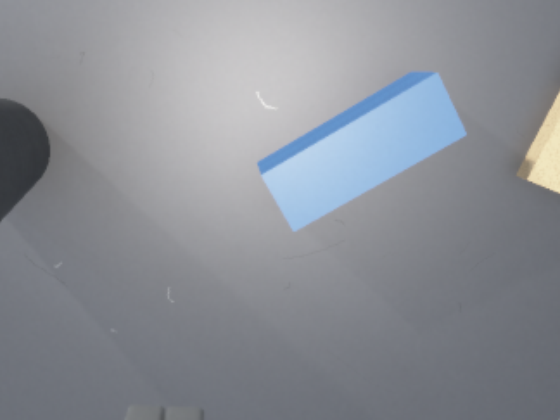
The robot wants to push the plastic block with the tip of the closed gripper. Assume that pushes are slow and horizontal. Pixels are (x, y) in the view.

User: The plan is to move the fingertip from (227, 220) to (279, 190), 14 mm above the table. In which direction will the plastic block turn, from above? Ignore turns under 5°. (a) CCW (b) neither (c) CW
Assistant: b
